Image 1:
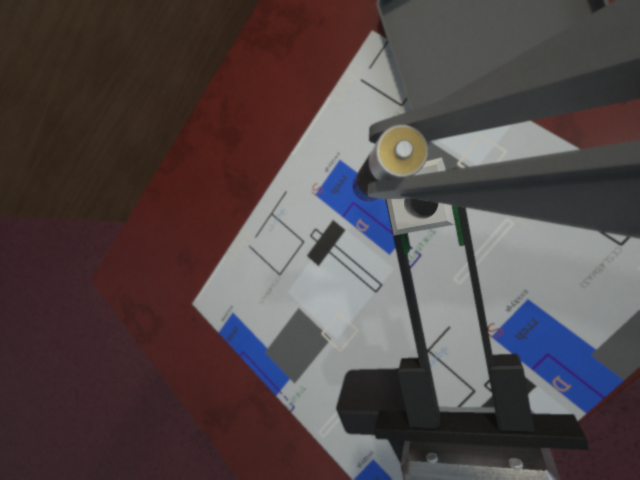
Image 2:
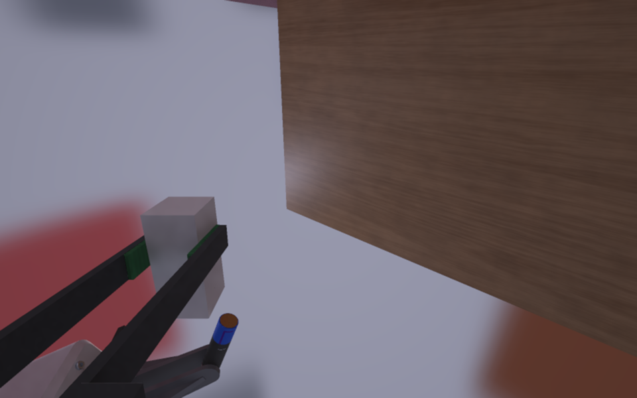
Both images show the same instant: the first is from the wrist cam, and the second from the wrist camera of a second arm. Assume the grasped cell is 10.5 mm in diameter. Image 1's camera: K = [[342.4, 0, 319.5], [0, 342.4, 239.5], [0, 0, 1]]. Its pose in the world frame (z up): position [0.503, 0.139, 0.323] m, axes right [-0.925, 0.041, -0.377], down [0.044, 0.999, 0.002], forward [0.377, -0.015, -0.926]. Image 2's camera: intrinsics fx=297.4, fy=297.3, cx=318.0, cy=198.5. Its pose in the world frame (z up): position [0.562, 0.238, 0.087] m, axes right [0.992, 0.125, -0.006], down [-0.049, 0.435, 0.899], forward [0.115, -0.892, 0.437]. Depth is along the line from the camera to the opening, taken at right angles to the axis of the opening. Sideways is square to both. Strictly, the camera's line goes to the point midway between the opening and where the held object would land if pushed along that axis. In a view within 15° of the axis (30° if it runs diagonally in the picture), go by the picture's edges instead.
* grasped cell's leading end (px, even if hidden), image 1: (368, 185)
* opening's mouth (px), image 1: (420, 203)
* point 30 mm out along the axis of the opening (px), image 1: (411, 205)
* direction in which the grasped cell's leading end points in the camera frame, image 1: [-0.02, 0.00, 1.00]
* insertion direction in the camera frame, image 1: [0.36, -0.13, 0.92]
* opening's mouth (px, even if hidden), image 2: (191, 307)
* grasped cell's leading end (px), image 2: (229, 320)
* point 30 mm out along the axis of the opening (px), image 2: (199, 355)
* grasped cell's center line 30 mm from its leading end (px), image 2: (213, 358)
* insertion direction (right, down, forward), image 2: [0.00, -0.95, -0.32]
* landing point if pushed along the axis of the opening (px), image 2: (226, 295)
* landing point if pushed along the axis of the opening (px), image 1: (377, 186)

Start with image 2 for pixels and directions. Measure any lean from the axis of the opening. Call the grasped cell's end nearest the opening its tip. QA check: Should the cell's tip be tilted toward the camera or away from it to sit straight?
The tip should be tilted 13° away from the camera.

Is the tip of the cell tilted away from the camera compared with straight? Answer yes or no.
no

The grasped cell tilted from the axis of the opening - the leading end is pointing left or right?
right

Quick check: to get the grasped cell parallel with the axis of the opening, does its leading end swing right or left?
left

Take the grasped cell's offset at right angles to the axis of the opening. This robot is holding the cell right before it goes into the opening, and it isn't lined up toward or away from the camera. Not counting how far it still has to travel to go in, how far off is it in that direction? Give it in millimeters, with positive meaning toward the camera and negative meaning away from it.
-2.7 mm

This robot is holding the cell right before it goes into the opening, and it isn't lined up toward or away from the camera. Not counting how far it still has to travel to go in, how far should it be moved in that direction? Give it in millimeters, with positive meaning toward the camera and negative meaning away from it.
+2.7 mm

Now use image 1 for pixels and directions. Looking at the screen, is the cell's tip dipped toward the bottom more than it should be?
Yes

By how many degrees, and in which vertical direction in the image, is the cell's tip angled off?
8° down

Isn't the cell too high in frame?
Yes

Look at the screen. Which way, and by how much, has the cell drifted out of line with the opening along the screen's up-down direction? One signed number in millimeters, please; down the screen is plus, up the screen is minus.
-5.8 mm
